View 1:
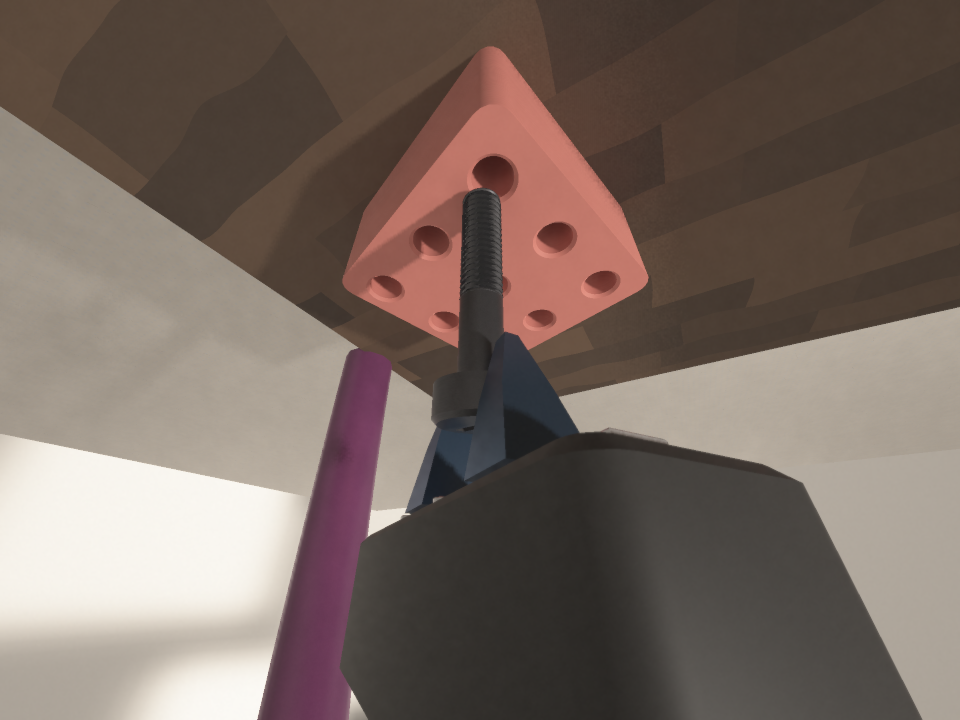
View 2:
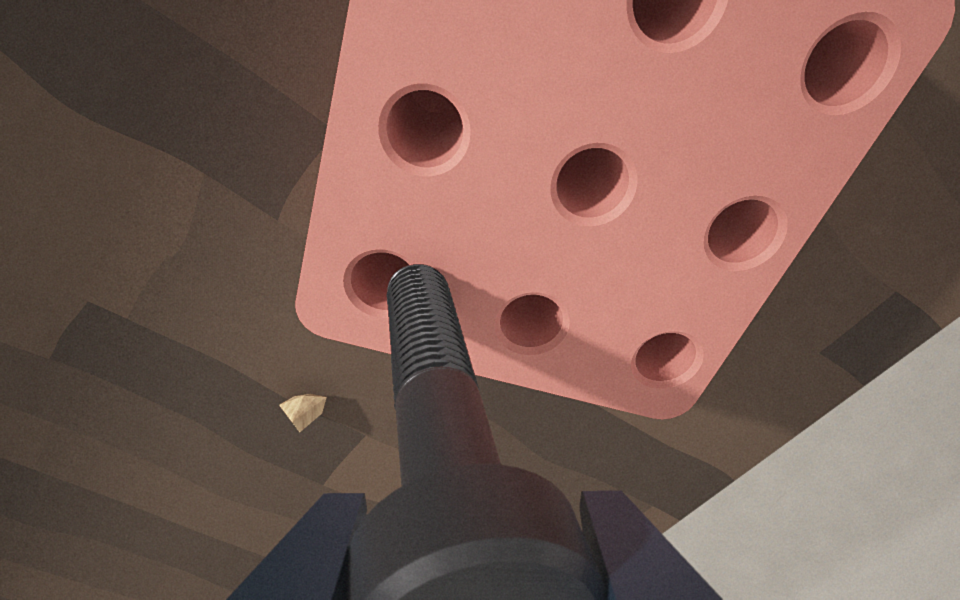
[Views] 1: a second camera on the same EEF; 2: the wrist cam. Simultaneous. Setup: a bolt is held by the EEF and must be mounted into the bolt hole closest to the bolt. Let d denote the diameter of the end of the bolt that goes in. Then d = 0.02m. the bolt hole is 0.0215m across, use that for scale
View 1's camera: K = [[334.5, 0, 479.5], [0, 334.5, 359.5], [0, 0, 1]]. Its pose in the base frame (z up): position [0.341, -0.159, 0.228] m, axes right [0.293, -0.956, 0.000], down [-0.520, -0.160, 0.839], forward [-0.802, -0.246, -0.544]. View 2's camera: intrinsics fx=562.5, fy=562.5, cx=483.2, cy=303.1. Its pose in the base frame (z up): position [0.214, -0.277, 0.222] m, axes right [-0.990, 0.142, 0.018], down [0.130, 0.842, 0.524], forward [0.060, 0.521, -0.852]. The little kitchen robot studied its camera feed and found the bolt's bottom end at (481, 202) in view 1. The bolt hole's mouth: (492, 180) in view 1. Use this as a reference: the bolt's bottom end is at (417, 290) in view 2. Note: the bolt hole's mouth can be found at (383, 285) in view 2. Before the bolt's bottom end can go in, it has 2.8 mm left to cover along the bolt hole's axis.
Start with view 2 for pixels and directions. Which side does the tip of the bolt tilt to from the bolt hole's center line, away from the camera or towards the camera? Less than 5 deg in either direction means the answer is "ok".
Away

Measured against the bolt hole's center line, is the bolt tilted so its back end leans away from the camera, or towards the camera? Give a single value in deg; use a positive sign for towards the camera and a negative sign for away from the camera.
6.5

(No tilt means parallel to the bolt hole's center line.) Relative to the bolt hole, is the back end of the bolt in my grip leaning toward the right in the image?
Yes

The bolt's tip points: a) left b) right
a
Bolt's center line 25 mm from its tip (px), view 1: (481, 241)
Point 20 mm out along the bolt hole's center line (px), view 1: (493, 204)
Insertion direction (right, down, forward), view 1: [0.00, -0.84, 0.54]
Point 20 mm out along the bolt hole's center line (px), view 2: (373, 319)
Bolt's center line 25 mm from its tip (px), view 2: (424, 329)
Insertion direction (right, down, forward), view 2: [-0.02, -0.52, 0.85]
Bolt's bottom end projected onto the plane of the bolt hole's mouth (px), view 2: (418, 286)
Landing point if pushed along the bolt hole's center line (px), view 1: (481, 199)
